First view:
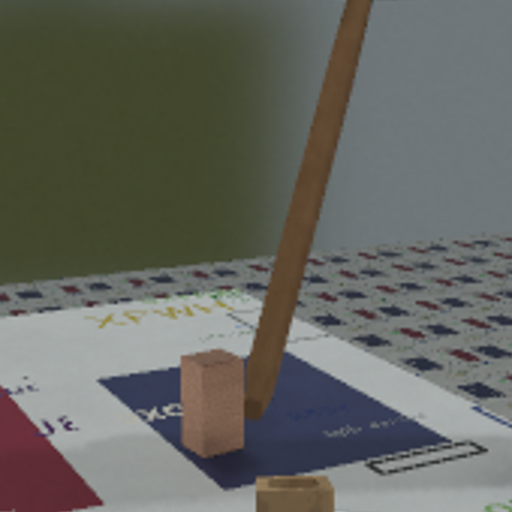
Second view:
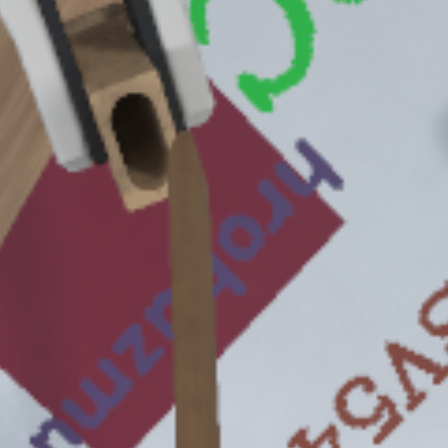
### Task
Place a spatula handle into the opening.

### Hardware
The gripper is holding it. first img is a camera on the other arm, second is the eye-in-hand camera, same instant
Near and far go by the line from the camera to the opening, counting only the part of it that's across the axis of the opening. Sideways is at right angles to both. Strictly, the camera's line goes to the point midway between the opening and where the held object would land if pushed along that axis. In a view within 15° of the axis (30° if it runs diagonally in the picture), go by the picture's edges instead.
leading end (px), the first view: (252, 410)
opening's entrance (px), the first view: (293, 482)
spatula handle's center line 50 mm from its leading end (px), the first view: (335, 94)
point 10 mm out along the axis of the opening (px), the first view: (291, 404)
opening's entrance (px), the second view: (141, 143)
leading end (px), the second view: (187, 148)
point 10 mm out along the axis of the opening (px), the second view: (152, 164)
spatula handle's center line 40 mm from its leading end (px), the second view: (197, 415)
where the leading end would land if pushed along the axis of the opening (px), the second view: (175, 128)
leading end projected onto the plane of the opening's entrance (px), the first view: (254, 484)
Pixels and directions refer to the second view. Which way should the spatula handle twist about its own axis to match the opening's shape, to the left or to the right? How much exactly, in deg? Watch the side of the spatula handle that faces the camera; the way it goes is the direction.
left, 0.5°
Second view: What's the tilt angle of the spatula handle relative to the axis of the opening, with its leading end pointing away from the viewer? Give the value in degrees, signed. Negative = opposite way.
-24.2
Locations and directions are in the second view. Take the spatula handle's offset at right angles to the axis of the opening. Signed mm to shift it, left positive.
4.9 mm
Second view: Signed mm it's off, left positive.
-4.9 mm
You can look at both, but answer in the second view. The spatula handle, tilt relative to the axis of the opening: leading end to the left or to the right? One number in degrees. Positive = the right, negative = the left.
20.1
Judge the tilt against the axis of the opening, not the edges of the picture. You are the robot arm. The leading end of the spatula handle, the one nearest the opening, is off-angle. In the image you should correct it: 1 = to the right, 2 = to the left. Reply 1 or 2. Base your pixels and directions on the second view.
2
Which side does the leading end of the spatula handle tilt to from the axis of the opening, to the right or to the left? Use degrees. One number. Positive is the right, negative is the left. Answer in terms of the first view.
-14.7
